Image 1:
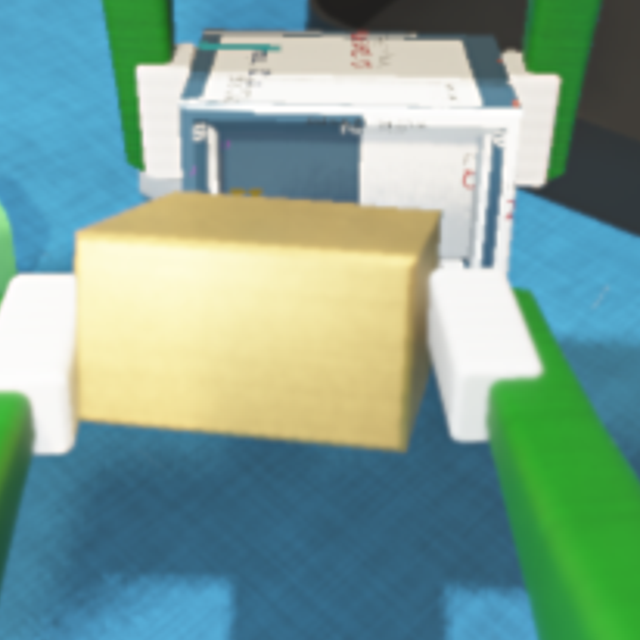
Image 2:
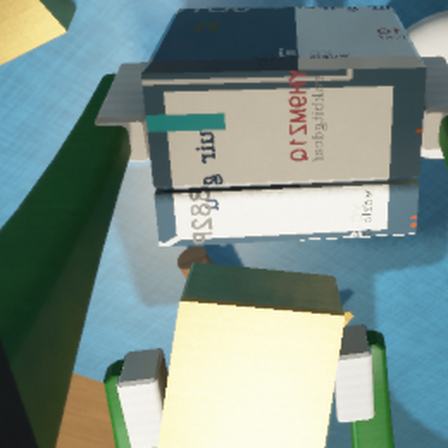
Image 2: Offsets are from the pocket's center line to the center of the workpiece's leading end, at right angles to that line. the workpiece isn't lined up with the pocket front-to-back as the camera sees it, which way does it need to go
back, away from the camera

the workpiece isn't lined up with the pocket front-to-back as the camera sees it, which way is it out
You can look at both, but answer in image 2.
forward, toward the camera

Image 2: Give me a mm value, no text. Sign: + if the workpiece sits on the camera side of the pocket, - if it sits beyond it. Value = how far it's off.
1.8

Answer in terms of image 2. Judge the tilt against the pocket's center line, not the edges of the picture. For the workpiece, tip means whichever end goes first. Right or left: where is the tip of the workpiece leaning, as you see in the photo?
right

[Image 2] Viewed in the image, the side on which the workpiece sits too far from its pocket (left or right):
Left

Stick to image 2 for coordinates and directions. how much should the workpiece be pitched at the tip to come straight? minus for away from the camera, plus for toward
+17.4°

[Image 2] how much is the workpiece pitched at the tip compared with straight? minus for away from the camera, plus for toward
-17.4°

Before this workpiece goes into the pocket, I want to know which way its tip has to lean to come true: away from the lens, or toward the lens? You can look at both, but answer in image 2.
Toward the lens
